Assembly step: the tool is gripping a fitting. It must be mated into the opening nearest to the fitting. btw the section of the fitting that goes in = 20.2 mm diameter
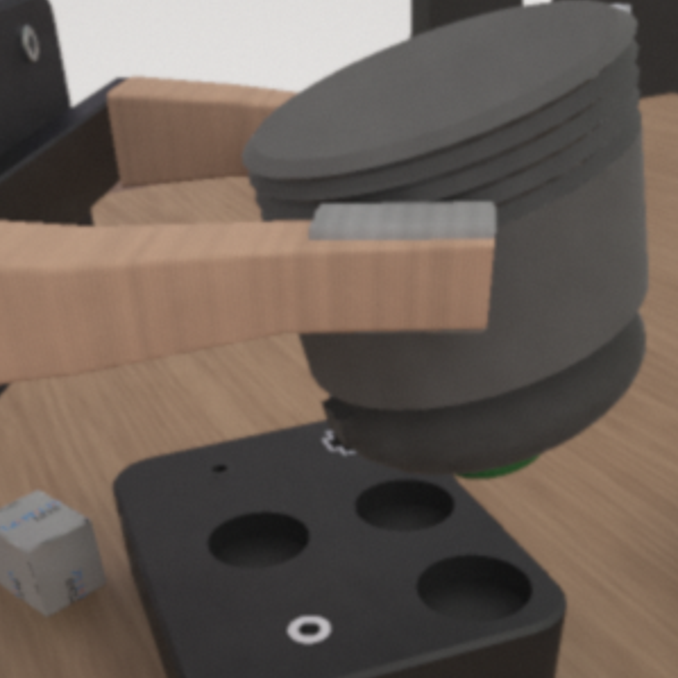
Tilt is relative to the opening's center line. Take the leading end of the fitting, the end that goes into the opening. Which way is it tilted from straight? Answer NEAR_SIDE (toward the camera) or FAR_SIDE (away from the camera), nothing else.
FAR_SIDE
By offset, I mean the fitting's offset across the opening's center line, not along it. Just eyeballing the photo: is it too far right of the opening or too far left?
It's too far right.
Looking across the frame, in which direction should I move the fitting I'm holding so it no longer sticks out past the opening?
To the left.
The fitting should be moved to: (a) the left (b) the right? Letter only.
a
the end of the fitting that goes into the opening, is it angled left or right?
right
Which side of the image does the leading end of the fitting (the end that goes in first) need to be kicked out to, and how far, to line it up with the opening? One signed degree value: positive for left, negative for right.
12.9°
